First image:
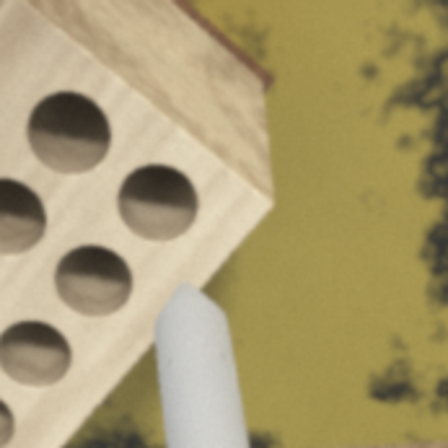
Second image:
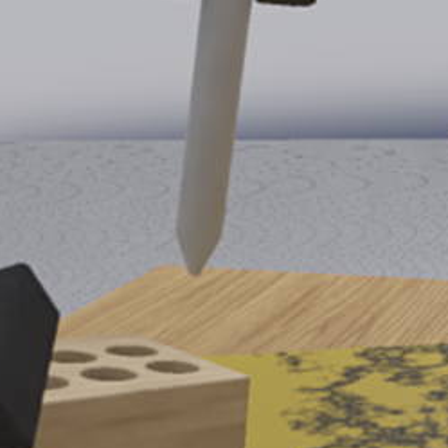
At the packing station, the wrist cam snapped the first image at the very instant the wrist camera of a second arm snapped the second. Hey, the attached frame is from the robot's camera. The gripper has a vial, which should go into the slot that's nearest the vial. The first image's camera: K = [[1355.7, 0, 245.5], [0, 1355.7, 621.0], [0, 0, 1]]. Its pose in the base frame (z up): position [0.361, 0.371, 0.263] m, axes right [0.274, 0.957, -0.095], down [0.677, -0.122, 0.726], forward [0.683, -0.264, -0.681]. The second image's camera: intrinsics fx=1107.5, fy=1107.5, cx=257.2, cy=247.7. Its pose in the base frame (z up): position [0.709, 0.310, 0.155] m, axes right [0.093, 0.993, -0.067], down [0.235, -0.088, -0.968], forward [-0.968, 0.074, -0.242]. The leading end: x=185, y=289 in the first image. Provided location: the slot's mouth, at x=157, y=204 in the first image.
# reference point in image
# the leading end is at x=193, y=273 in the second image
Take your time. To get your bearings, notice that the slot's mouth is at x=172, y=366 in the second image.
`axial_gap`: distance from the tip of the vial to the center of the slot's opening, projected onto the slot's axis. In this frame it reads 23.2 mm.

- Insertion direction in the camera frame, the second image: [-0.07, 0.99, 0.13]
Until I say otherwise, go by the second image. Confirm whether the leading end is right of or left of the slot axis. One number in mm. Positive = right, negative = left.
4
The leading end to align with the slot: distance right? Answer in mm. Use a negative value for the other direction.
-4
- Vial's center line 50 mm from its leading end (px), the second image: x=220, y=56
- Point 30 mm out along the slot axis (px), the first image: x=151, y=285
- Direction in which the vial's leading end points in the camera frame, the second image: [-0.13, 0.94, 0.31]
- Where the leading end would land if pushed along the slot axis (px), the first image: x=187, y=228
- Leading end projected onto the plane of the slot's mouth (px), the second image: x=187, y=372
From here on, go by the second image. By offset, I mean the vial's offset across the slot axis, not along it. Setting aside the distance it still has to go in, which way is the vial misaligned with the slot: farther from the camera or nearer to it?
Nearer
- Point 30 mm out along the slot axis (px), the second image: x=180, y=240
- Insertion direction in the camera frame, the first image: [-0.02, -0.63, 0.78]
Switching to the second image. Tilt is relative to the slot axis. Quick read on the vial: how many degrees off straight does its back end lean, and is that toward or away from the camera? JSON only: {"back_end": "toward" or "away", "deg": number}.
{"back_end": "toward", "deg": 11}
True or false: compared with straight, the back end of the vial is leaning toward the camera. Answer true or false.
true
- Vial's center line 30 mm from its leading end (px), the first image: x=203, y=419
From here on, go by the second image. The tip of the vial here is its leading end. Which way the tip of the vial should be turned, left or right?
It should be turned to the right.
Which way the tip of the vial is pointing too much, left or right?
It points too much to the left.
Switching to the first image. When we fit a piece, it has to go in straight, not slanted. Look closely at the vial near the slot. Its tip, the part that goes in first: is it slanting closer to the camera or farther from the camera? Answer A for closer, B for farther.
A
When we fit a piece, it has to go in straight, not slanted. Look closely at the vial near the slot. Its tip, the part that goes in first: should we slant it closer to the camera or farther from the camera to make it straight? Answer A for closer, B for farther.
B
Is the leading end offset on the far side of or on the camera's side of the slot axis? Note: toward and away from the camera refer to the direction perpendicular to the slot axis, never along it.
Far side
